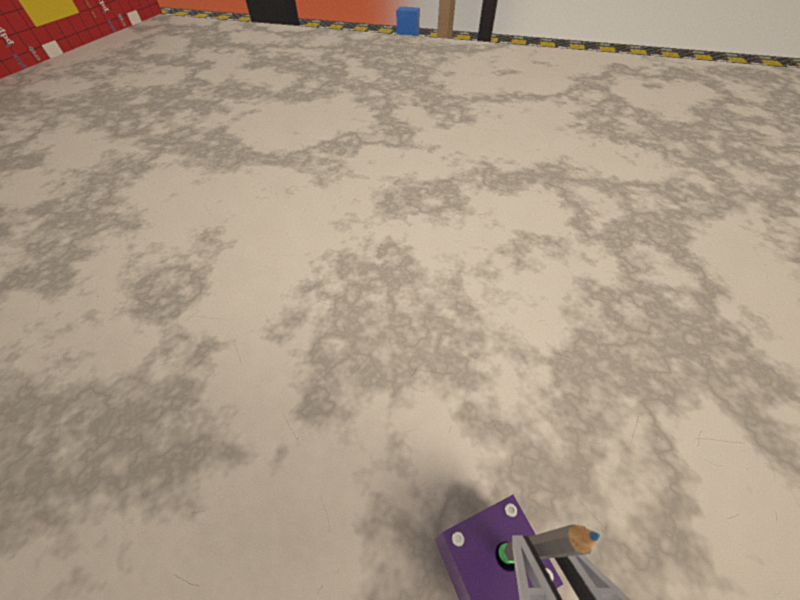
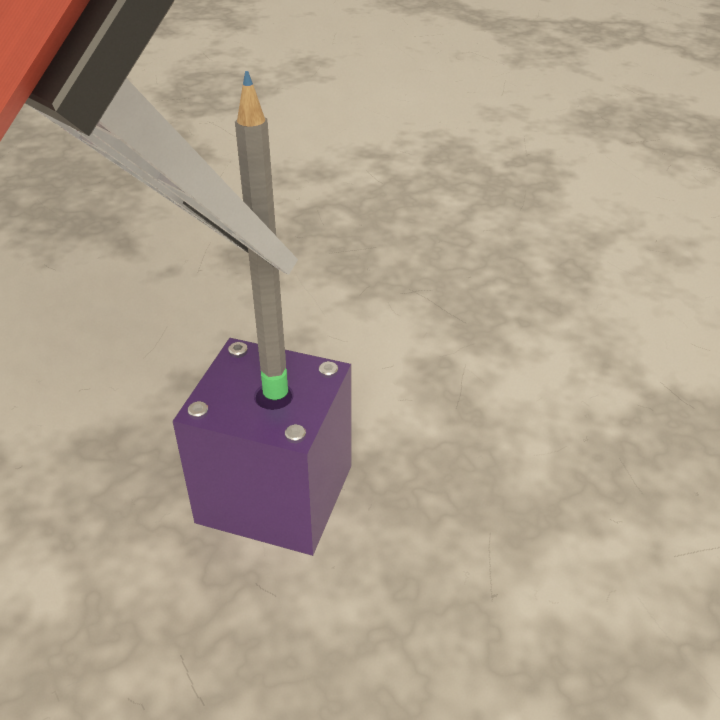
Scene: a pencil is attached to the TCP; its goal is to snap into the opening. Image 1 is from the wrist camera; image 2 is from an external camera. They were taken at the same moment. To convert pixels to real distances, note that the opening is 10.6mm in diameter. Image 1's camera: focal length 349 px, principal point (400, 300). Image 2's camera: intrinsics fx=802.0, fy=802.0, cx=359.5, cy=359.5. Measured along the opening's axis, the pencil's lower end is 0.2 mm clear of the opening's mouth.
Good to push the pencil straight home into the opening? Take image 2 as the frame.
Yes. It's lined up and straight, so slide it straight in.
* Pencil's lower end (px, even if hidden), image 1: (506, 553)
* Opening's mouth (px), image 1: (507, 556)
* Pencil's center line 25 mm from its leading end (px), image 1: (521, 550)
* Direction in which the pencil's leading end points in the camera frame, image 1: [0.00, 0.62, 0.79]
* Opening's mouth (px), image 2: (273, 395)
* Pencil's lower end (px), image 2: (275, 393)
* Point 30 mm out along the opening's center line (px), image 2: (266, 315)
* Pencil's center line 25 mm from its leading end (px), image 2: (269, 327)
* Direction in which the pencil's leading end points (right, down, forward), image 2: [-0.01, 0.75, 0.66]
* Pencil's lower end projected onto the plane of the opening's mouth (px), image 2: (275, 393)
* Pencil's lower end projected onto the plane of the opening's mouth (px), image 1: (506, 553)
